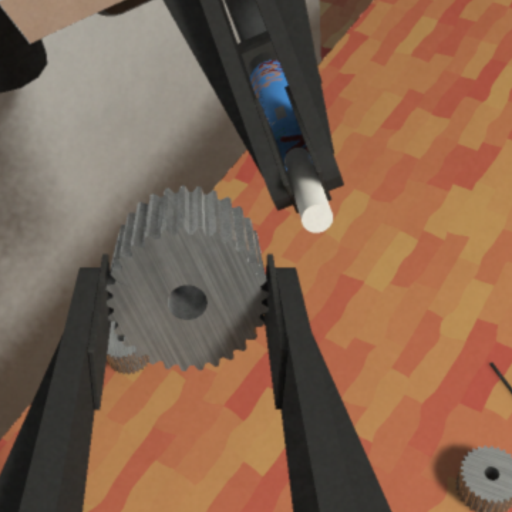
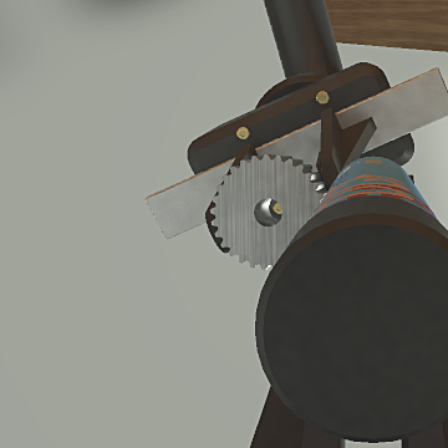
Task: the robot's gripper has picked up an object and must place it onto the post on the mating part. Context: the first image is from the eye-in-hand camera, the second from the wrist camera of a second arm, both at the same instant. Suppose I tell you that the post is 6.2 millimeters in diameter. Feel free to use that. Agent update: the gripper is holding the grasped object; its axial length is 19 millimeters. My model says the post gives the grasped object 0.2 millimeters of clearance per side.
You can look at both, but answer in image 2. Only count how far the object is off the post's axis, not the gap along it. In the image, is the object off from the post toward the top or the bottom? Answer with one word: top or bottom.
bottom
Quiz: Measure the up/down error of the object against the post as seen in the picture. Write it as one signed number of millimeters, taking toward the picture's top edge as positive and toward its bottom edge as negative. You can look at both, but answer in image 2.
-8.2 mm
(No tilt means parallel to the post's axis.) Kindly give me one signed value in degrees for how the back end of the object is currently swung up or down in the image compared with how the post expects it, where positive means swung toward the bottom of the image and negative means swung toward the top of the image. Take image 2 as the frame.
+4°
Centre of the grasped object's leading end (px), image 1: (187, 253)
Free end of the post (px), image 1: (317, 218)
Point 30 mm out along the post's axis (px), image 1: (344, 298)
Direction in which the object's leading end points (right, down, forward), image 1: [-0.01, -0.44, 0.90]
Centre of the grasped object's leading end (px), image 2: (268, 212)
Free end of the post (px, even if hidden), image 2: (373, 181)
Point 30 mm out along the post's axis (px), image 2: (373, 171)
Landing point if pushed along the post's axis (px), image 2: (260, 218)
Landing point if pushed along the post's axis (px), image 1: (187, 229)
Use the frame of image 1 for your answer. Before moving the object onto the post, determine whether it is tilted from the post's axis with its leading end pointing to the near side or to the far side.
Far side
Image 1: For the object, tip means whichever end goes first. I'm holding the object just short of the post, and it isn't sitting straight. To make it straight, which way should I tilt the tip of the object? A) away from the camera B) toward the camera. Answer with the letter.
B
